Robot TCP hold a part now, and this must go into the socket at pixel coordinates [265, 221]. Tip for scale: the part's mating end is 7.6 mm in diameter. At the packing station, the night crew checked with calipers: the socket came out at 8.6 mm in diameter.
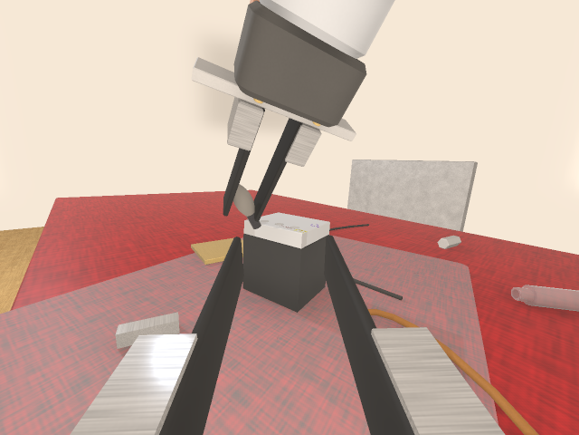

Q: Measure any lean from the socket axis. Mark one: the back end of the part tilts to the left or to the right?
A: left
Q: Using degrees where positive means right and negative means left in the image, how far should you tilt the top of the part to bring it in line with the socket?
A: 26°
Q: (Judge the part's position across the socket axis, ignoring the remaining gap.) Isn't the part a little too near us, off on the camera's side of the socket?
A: Yes
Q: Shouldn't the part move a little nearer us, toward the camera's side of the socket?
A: No
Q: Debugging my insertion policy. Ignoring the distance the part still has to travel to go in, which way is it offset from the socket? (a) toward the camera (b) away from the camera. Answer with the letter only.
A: a
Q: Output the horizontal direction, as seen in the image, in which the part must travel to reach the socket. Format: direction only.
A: right
